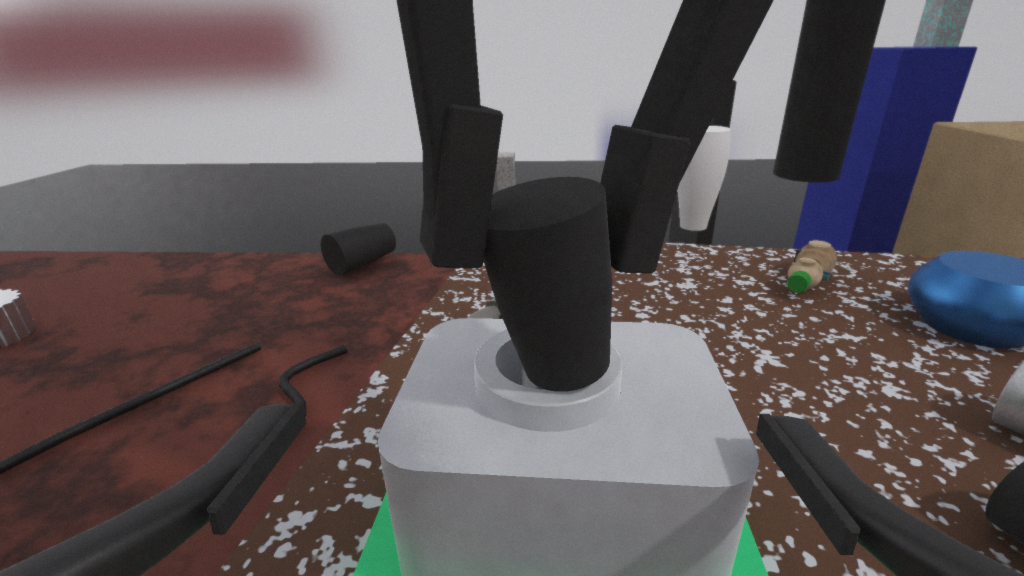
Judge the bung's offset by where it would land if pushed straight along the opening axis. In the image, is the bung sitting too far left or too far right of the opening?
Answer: Right
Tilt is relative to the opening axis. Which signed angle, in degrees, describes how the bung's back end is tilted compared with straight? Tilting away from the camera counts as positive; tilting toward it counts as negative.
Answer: -4.9°
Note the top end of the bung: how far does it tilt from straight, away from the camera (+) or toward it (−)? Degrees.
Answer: -4.9°
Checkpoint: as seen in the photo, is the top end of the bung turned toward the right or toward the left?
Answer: left
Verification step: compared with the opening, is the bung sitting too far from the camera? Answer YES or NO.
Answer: NO
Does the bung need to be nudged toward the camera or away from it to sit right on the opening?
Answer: Away from it
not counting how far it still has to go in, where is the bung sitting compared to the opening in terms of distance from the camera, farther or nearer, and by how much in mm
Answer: nearer, 4 mm
